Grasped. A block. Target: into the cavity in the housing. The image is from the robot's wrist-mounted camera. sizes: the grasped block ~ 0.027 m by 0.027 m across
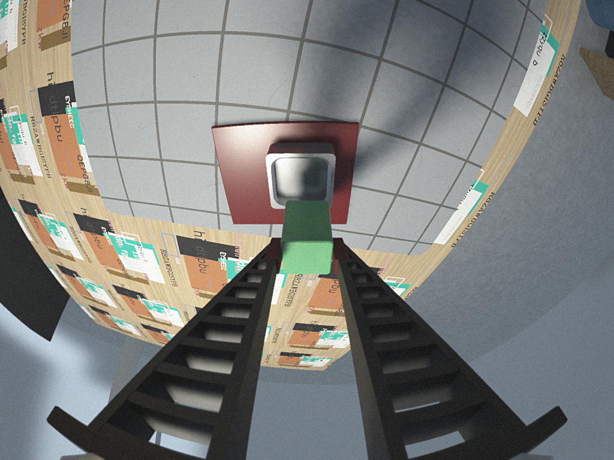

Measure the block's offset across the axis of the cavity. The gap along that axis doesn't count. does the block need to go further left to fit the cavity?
yes

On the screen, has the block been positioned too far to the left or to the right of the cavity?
It has been positioned too far to the right.

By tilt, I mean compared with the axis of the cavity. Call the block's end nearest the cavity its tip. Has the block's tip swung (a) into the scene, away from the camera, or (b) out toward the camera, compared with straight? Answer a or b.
a

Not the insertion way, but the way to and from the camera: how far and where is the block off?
15 mm too far from the camera
